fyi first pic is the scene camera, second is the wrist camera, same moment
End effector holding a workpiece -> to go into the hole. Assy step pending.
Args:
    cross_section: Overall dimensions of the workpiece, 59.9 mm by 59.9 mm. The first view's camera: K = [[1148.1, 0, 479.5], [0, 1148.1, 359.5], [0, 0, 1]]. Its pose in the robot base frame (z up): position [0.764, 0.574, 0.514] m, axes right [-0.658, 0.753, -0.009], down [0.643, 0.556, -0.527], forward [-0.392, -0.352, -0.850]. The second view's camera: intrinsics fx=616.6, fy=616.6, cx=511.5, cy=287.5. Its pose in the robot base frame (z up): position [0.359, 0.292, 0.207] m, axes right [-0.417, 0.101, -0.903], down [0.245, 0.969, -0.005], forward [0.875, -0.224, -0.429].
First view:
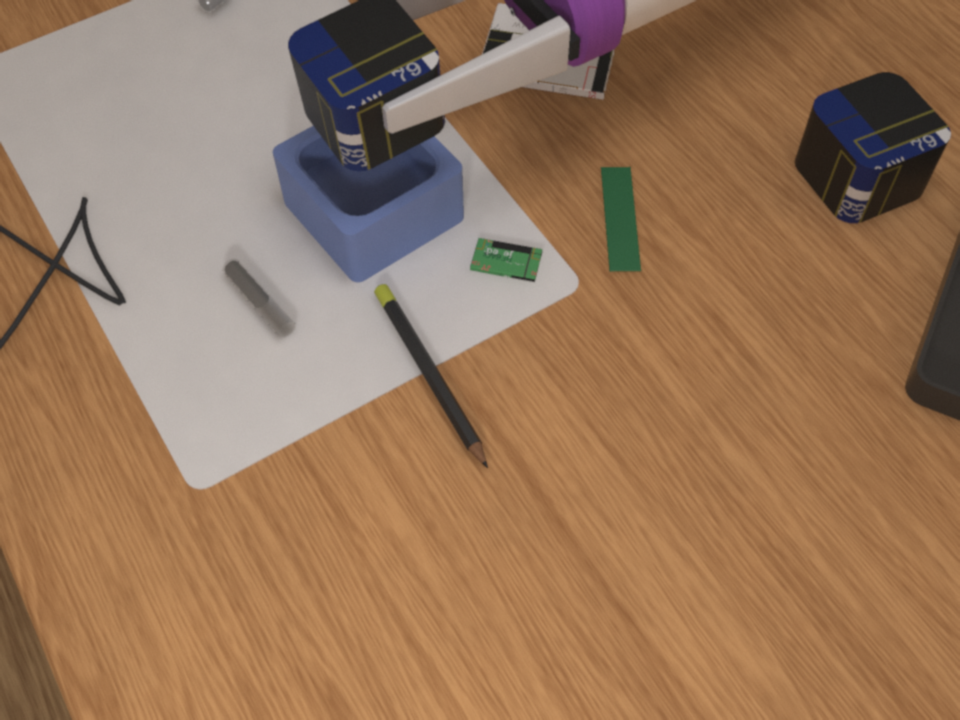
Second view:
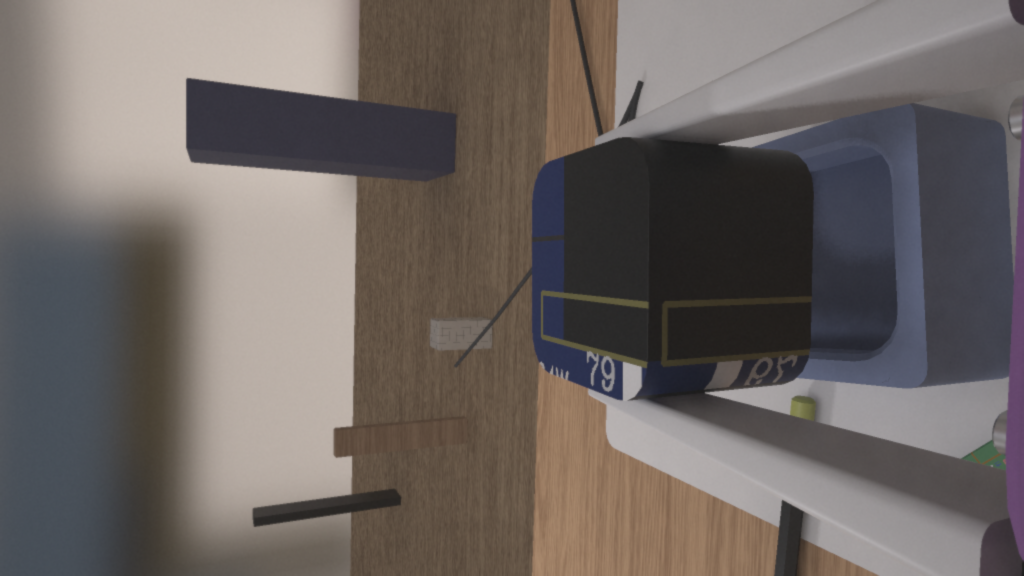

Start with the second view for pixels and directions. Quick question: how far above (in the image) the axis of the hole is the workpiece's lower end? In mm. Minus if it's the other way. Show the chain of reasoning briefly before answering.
Leading end at (725, 267), hole at (795, 255)
Gap along the axis ≈ 34.9 mm
Pushed straight in, it lands at (810, 269)
Its miss has a component of 13.9 px toward the bottom of the picture
Scale that way ≈ 3.21 px/mm
Offset = 13.9 / 3.21 = 4.3 mm
So: -4.3

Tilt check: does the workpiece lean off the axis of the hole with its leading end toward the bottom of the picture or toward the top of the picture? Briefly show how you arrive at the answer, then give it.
Leading end at (725, 267)
30 mm back along its center line: (635, 268)
If it were straight, that would be at (639, 265)
The difference has a component of 3.2 px toward the bottom of the picture
At about 3.78 px/mm, that's 3.2 / 3.78 = 0.8 mm
Its tail end leans asin(0.8 / 30) = 2° that way, so its leading end points toward the top of the picture
So: up

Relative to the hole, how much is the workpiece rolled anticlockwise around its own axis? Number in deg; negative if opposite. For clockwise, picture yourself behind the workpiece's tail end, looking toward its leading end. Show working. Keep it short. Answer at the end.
Across its leading end, its midline runs from (723, 372) to (726, 161)
Matched to the hole, that would run from (730, 373) to (720, 163)
So it's rolled about 5° clockwise
So: -5

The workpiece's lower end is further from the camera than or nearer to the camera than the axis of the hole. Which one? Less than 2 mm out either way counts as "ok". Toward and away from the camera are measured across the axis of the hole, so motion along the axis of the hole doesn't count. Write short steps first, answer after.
The second view: leading end at (725, 267), hole at (795, 255)
The first view: leading end at (374, 114), hole at (366, 159)
Let g be the gap along the axis, d the offset away from the second view's camera, and s the offset downward in the second view
s ≈ 4.3 mm
In the second view it looks 17.9 mm out along the axis: 0.64 g + 0.77 d - 0.01 s = 17.9
In the first view it looks 22.0 mm out along the axis: 0.67 g - 0.28 d - 0.69 s = 22.0
Solving: g = 34.9 mm, d = -5.7 mm
So: nearer
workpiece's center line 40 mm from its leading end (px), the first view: (364, 59)
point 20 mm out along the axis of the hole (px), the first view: (363, 133)
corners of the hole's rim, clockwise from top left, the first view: (289, 151), (380, 101), (445, 166), (351, 220)
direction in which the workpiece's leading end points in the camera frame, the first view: [0.04, 0.48, 0.88]
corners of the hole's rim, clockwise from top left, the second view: (721, 180), (884, 134), (895, 356), (727, 347)
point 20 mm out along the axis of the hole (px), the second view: (748, 253)
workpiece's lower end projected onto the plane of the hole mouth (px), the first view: (380, 160)

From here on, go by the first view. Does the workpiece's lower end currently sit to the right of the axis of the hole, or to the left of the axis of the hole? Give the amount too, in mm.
right, 7.0 mm

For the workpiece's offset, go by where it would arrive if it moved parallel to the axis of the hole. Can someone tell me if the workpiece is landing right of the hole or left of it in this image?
It's landing right of it.
